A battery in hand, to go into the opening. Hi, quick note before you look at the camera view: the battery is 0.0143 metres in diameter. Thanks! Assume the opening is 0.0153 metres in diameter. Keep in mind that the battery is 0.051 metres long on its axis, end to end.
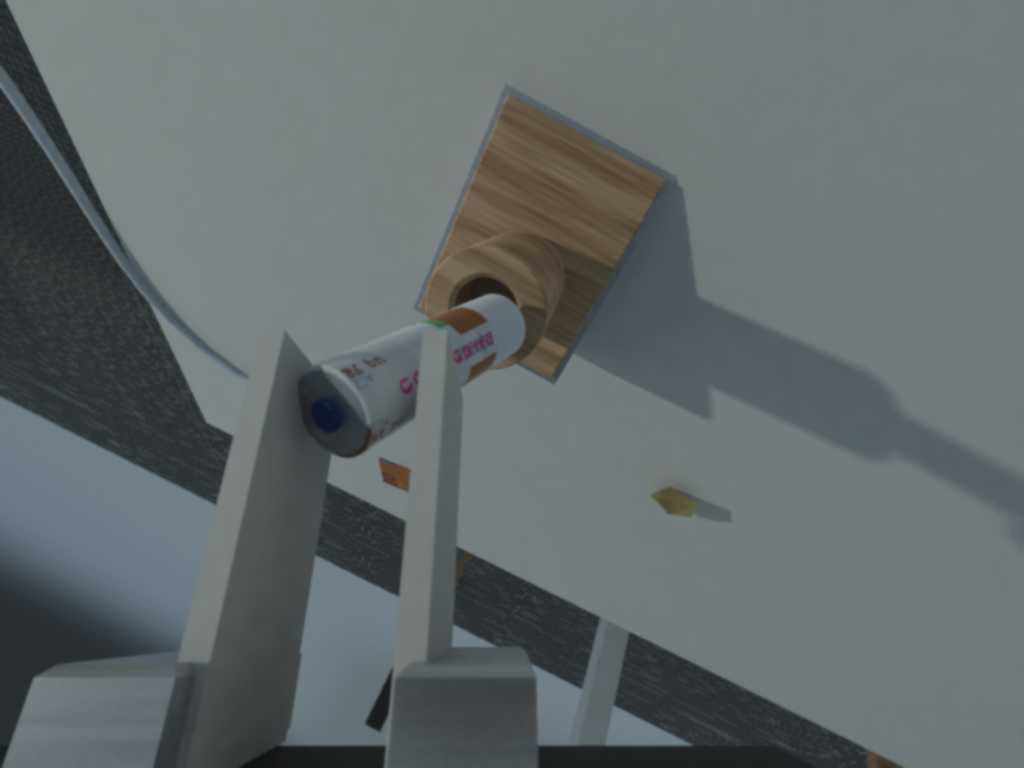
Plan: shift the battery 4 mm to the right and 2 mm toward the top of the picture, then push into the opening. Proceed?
No. That move goes the wrong way. Swing the battery's back end 15.8° to the right, pivoting on its leading end. Move the battery 4 mm to the left and 2 mm toward the top of the picture. Then push it straight in.
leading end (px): (497, 325)
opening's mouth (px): (484, 311)
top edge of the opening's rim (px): (484, 277)
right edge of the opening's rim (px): (517, 312)
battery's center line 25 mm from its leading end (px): (432, 359)
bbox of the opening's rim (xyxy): [452, 278, 516, 342]
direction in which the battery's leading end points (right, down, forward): [0.44, -0.35, 0.83]
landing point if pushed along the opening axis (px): (501, 320)
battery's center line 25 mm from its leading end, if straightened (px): (467, 361)
